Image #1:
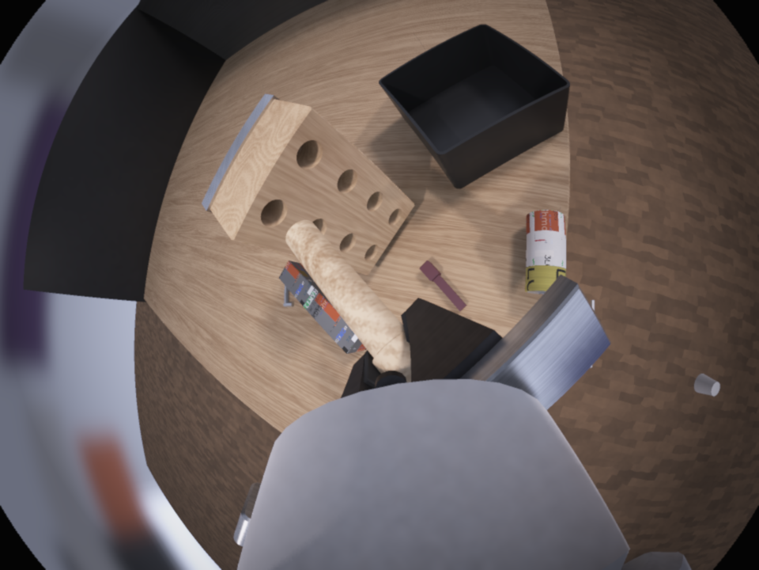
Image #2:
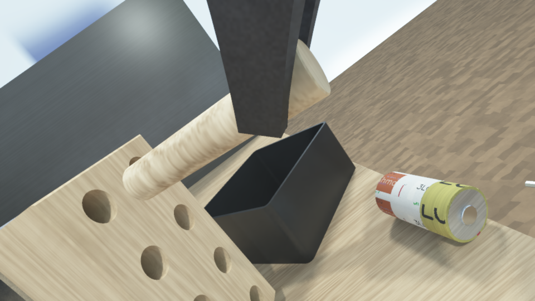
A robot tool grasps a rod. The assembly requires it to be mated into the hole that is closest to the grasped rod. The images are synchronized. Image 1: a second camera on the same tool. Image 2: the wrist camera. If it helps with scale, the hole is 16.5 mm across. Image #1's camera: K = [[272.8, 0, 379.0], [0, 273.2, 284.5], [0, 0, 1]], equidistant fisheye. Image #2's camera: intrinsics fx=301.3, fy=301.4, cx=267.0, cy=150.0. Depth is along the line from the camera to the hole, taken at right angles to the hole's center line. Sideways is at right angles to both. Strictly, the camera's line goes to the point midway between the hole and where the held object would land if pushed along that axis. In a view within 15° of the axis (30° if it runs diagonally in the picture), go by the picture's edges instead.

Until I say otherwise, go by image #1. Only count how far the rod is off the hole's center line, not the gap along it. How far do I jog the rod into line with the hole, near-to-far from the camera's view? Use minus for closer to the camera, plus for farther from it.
-1.3 mm
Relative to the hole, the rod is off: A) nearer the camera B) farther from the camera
B
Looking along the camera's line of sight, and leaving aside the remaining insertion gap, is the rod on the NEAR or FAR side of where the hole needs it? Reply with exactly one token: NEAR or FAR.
FAR
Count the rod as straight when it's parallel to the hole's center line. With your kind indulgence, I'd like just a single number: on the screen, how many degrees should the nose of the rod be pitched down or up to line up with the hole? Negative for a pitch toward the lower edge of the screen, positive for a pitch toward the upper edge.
-8°
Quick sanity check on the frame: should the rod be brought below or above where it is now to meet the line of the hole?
Below
